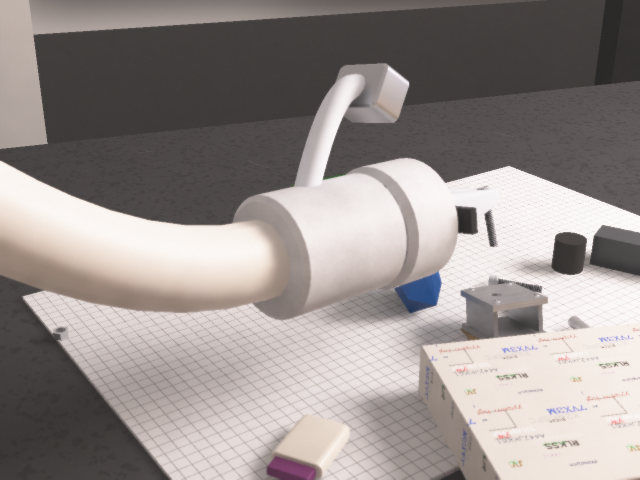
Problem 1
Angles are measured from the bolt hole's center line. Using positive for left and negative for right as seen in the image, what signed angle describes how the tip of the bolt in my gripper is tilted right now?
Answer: -8°
